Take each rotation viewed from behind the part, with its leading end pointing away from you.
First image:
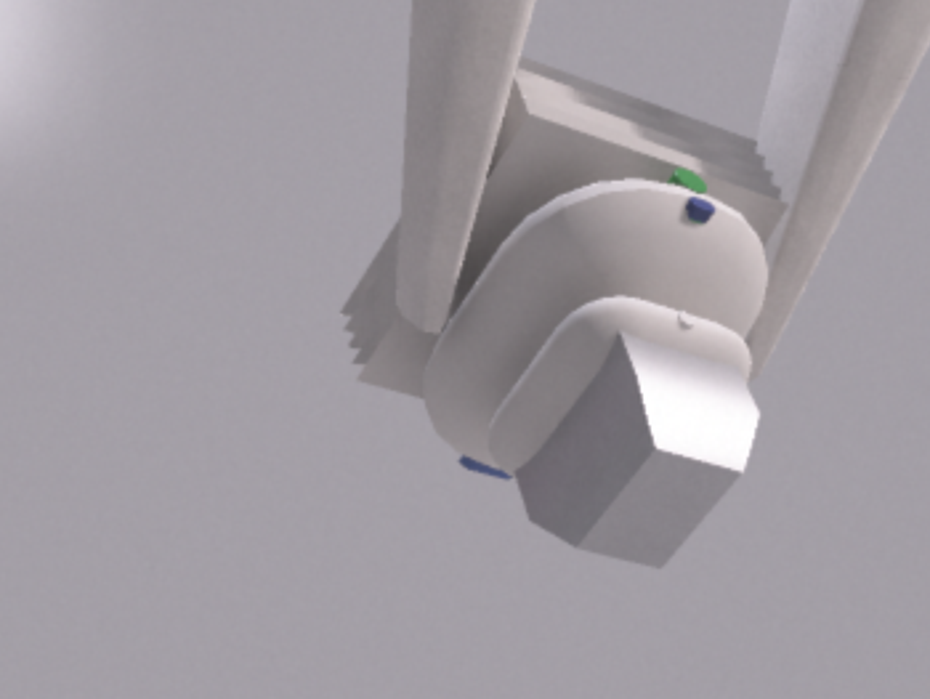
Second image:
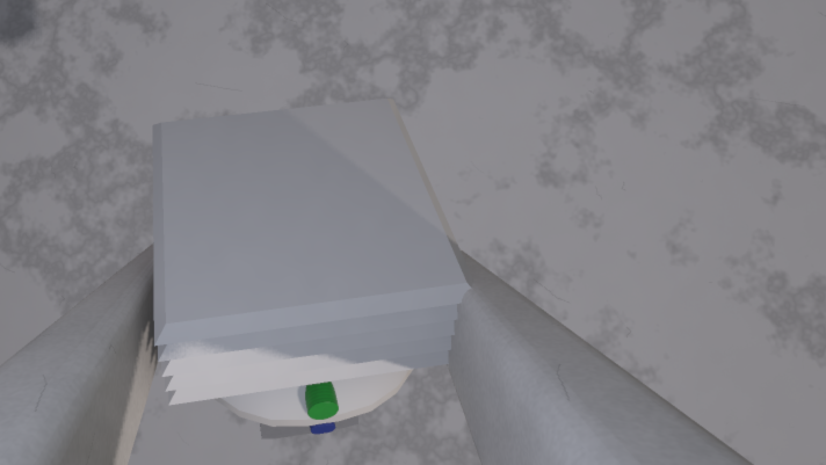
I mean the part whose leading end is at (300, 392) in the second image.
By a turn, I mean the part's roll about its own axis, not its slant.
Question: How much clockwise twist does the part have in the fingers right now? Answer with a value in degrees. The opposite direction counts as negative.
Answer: -8

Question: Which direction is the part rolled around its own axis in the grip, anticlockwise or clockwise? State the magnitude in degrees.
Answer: anticlockwise, 8°
